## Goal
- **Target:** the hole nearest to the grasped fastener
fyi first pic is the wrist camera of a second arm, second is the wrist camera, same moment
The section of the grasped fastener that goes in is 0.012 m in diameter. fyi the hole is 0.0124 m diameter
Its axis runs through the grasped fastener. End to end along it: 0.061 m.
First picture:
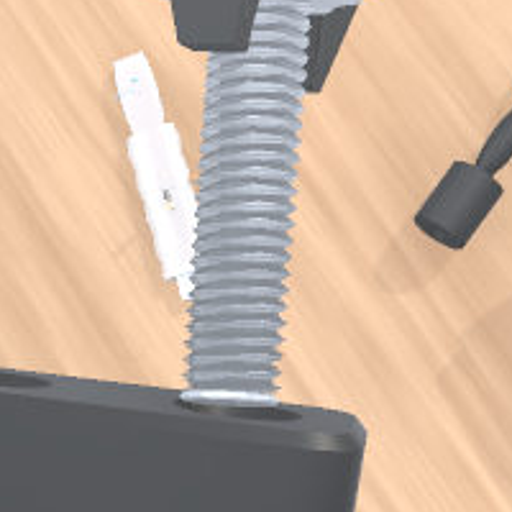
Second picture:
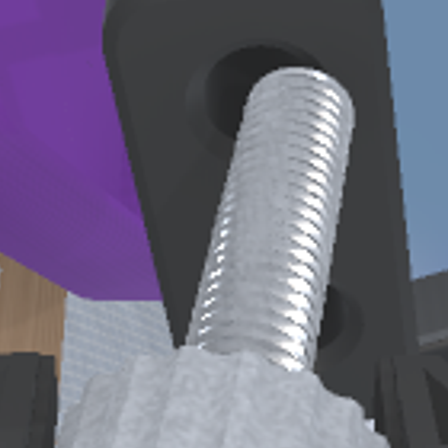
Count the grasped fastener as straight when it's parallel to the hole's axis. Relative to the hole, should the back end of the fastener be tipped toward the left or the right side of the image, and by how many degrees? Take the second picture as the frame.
Toward the right side, 10 degrees
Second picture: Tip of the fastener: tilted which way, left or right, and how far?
10° to the right
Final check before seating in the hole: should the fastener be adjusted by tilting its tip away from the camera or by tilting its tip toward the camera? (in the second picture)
It should be adjusted by tilting its tip 5° away from the camera.
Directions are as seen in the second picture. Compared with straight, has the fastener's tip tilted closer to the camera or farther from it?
Closer to the camera.
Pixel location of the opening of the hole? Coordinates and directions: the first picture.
x=237, y=409
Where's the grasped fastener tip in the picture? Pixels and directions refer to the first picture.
x=229, y=402
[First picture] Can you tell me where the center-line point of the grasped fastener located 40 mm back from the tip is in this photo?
x=256, y=61
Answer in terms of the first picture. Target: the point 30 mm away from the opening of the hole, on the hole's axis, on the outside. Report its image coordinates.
x=272, y=154
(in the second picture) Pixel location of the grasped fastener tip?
x=300, y=109
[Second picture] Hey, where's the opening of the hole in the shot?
x=259, y=105
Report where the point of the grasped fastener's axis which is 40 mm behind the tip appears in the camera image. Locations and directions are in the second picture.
x=244, y=380
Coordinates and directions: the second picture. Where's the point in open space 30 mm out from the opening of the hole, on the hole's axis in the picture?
x=265, y=274
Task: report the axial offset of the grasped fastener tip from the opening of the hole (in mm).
1.2 mm
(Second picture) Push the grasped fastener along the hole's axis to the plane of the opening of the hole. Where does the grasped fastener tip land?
x=300, y=104
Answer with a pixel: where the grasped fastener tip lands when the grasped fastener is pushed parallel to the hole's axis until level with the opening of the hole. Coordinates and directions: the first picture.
x=227, y=412
